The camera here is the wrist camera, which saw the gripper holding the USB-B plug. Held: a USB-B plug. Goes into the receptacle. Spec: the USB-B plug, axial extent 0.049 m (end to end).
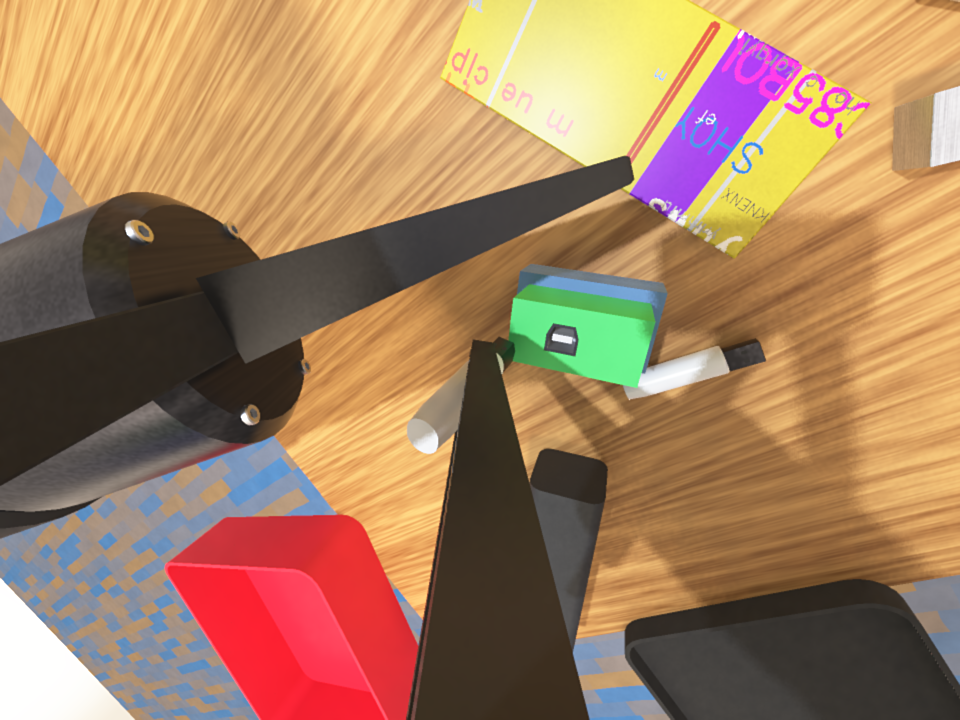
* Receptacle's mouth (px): [561, 339]
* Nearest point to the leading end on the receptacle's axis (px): [560, 342]
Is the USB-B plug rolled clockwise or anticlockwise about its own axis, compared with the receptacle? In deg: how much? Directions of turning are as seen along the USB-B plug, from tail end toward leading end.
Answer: Clockwise, 9 degrees
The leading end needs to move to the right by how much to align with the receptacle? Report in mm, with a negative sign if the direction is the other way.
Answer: 18.6
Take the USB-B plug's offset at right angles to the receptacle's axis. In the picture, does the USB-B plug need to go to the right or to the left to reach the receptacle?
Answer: It needs to go to the right.
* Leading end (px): [504, 348]
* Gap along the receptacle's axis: 2.6 mm
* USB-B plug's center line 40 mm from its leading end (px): [442, 414]
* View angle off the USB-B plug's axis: 37 degrees
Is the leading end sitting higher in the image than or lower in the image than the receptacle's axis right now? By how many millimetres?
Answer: Lower, 4.3 mm
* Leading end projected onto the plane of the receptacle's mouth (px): [506, 345]
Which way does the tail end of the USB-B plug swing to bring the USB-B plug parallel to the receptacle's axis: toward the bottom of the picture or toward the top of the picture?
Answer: Up
